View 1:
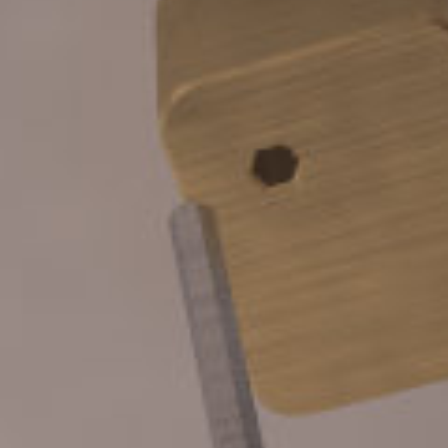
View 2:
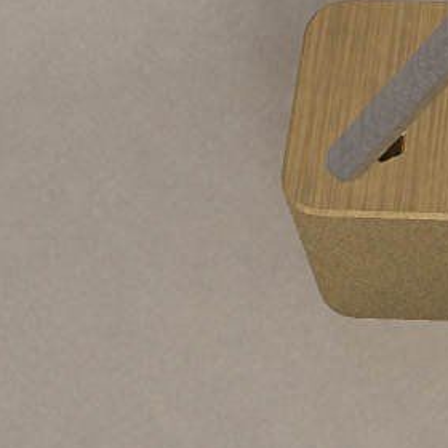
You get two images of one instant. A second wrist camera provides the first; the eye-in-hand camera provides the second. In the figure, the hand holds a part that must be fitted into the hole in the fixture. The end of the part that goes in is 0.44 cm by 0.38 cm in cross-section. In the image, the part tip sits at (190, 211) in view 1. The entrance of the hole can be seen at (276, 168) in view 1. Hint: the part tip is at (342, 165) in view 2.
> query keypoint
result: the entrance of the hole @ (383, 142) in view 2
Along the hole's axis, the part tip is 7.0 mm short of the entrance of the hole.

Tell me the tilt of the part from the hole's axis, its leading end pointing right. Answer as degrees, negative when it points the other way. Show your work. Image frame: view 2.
Leading end at (342, 165)
20 mm back along its center line: (427, 73)
If it were straight, that would be at (305, 46)
The difference has a component of 109.8 px right
At about 10.56 px/mm, that's 109.8 / 10.56 = 10.4 mm
Its tail end leans asin(10.4 / 20) = 31° that way, so its leading end points left
=> -31
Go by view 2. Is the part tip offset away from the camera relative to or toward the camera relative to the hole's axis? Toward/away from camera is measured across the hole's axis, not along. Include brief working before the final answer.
View 2: leading end at (342, 165), hole at (383, 142)
View 1: leading end at (190, 211), hole at (276, 168)
Let g be the gap along the axis, d the offset away from view 2's camera, and s the offset to the right in view 2
s ≈ -4.9 mm
In view 2 it looks -1.4 mm out along the axis: 0.58 g + 0.81 d + 0.02 s = -1.4
In view 1 it looks 2.6 mm out along the axis: 0.52 g - 0.4 d + 0.76 s = 2.6
Solving: g = 7.0 mm, d = -6.7 mm
=> Toward
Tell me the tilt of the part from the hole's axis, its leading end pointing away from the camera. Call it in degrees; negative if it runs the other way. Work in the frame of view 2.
13
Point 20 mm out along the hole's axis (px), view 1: (294, 292)
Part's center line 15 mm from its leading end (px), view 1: (221, 366)
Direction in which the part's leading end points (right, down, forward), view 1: [-0.20, -0.95, 0.26]
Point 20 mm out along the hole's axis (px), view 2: (352, 26)
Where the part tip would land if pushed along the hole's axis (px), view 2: (353, 202)
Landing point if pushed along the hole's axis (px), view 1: (187, 170)
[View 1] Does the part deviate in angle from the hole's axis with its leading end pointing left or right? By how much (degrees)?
6 degrees left
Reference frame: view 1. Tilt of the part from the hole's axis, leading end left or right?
Left
